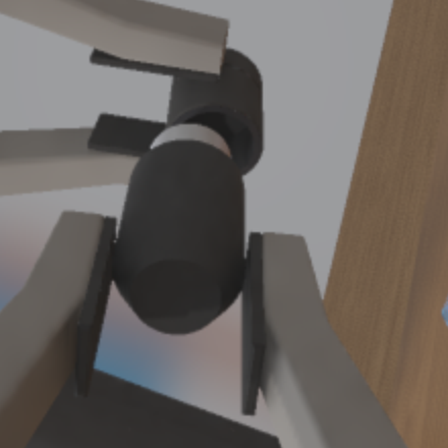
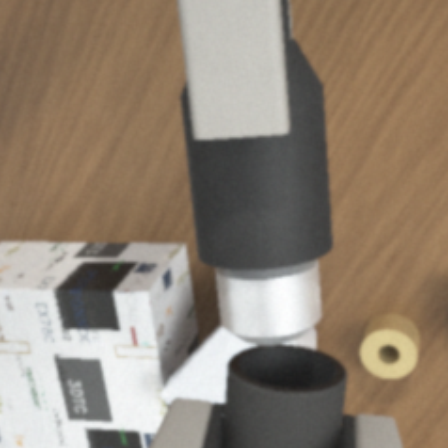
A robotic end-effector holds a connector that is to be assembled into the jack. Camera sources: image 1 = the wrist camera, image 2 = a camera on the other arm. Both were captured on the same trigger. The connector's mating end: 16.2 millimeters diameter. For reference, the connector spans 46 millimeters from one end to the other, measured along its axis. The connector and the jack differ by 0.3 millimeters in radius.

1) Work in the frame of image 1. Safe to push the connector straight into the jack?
Not yet. Tilt the connector's back end 9° away from the viewer, pivoting on its leading end. Shift the connector 4.6 mm to the right and 3.1 mm away from the viewer. Then push it straight in.
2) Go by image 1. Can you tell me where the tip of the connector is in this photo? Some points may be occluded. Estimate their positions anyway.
[190, 155]
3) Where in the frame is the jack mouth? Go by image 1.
[213, 145]
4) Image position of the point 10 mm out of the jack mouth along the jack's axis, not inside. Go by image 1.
[211, 175]
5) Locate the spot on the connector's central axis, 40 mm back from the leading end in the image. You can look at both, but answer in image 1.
[177, 275]
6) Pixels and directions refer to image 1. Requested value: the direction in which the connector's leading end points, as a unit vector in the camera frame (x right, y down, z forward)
[0.06, -0.38, 0.92]
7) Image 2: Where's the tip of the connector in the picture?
[272, 331]
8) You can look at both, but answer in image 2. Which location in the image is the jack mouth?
[287, 366]
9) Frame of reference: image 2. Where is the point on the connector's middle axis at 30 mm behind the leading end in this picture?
[256, 148]
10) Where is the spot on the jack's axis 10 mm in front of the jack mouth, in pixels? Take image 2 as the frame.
[292, 312]
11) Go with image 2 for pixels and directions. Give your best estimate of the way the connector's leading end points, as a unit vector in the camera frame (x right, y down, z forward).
[0.07, 0.95, 0.30]
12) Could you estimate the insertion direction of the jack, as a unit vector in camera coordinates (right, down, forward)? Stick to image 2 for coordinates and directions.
[-0.09, 0.95, 0.29]
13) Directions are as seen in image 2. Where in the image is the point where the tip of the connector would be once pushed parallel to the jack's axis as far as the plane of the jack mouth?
[268, 376]
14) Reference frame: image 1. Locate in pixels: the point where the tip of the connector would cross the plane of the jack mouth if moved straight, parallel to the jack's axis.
[192, 131]
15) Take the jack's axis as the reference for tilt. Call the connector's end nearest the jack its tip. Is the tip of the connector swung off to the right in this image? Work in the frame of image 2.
Yes.
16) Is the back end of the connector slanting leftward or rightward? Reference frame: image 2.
It slants leftward.
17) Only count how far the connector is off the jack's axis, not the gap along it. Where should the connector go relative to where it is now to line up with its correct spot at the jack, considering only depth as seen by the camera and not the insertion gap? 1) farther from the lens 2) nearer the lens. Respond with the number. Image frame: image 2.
1
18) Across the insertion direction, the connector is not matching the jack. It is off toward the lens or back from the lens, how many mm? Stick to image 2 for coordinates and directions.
Toward the lens, 4.6 mm.
